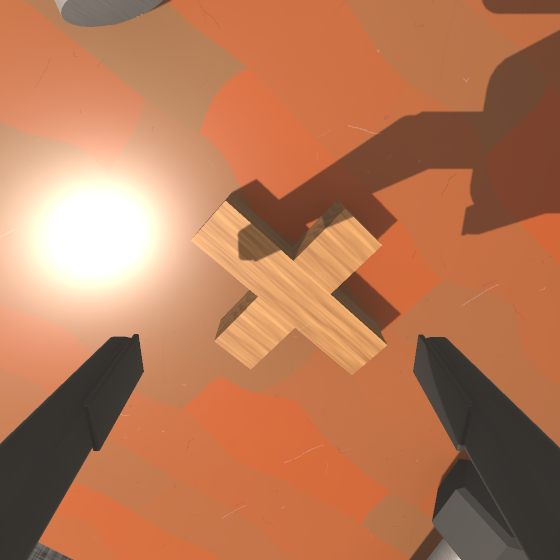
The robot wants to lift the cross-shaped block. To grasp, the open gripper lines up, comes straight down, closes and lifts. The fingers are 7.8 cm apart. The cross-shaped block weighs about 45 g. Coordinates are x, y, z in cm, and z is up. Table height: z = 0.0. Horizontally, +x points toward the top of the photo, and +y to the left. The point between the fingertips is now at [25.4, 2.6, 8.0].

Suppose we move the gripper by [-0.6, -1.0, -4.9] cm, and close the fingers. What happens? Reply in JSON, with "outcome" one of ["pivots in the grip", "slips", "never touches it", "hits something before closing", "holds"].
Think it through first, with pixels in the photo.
Open fingertips: [206, 301] and [397, 302]
Their height above the table: 3.0 cm
Way in: clear.
Between the pads: nothing. They close 0.9 cm short of it.
Answer: {"outcome": "never touches it"}
